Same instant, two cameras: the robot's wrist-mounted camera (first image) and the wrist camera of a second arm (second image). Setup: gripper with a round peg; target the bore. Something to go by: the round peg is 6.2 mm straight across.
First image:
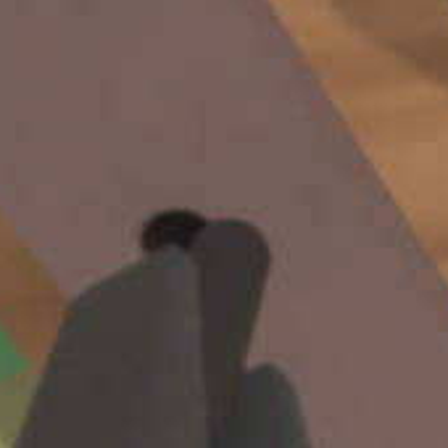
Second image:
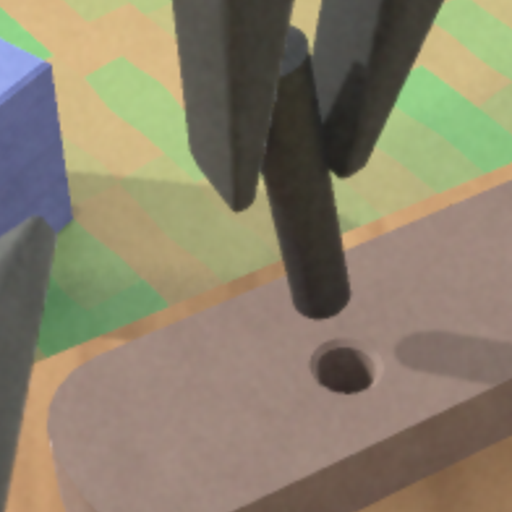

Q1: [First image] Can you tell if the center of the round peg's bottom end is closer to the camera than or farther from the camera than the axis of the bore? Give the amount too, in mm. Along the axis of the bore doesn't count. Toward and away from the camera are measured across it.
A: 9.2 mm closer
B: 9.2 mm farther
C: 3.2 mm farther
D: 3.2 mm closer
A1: D
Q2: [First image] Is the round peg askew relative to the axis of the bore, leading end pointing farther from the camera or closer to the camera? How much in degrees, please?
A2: 10.7 degrees farther
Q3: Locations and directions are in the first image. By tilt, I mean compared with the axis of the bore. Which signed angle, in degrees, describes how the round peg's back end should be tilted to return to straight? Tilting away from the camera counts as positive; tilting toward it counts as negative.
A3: +10.7°
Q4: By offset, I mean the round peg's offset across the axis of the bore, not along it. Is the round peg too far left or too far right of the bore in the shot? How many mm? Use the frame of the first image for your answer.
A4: Right, 3.9 mm
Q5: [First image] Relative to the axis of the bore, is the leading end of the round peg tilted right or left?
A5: right
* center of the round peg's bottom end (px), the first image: [230, 257]
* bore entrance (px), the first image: [179, 250]
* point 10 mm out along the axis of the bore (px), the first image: [175, 317]
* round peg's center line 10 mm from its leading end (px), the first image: [214, 304]
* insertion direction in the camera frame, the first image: [0.03, -0.58, 0.82]
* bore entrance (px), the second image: [346, 365]
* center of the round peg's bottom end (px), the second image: [321, 295]
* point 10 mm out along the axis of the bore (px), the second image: [354, 300]
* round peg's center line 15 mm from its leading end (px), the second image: [301, 197]
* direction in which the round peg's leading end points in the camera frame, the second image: [0.18, 0.42, 0.89]
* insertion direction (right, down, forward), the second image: [-0.01, 0.51, 0.86]
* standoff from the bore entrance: 6.4 mm
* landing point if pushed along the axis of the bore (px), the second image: [317, 336]
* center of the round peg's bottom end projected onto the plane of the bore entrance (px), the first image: [230, 216]
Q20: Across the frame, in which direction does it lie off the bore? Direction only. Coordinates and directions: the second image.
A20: left
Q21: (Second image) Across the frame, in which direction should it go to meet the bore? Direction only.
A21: right
